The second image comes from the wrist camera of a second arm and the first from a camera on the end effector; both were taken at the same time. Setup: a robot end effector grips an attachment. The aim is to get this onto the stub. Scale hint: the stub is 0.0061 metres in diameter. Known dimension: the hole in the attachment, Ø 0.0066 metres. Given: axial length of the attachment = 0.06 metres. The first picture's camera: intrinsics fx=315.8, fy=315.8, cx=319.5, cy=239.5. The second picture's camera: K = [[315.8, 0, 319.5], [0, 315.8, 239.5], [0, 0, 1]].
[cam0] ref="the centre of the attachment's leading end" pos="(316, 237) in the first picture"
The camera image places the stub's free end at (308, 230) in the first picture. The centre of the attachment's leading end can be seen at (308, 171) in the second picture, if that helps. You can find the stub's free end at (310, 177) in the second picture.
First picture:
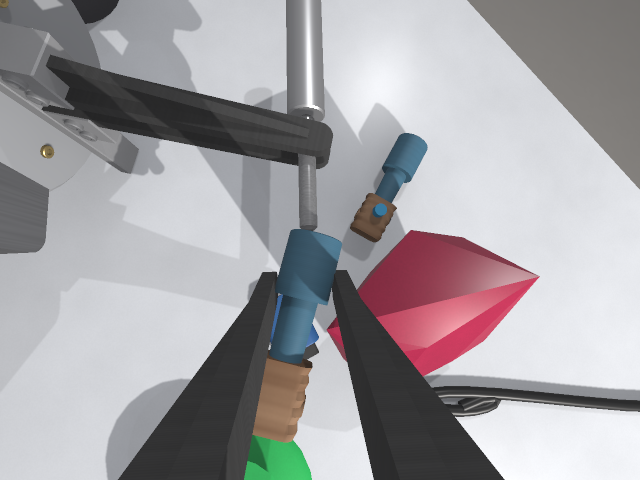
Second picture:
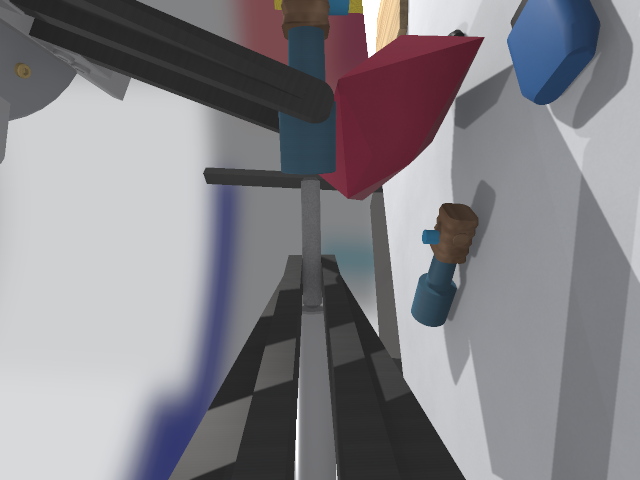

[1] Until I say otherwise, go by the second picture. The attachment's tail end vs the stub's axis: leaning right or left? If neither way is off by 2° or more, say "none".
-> none
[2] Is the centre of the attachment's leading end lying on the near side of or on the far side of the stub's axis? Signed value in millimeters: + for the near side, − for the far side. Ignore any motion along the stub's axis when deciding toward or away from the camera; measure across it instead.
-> -2.6
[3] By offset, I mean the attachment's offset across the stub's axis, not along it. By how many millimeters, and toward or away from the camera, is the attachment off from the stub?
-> 2.6 mm away from the camera.
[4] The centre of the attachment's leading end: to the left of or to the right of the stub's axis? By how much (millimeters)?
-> left, 0.5 mm
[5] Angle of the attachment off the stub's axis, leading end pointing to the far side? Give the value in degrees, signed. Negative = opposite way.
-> +16
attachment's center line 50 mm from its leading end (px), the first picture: (276, 393)
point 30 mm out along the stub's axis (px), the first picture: (310, 322)
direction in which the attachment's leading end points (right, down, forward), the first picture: [0.24, -0.95, 0.18]
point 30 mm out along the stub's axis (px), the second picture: (308, 82)
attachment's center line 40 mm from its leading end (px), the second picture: (305, 30)
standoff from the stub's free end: 2.5 mm
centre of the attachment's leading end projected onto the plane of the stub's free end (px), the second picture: (308, 179)
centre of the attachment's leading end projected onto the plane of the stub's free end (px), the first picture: (316, 229)
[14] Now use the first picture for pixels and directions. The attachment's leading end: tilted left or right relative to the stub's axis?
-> right
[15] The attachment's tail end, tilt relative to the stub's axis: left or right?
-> left
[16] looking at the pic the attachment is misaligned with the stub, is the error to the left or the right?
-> to the right
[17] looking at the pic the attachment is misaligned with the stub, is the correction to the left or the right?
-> to the left
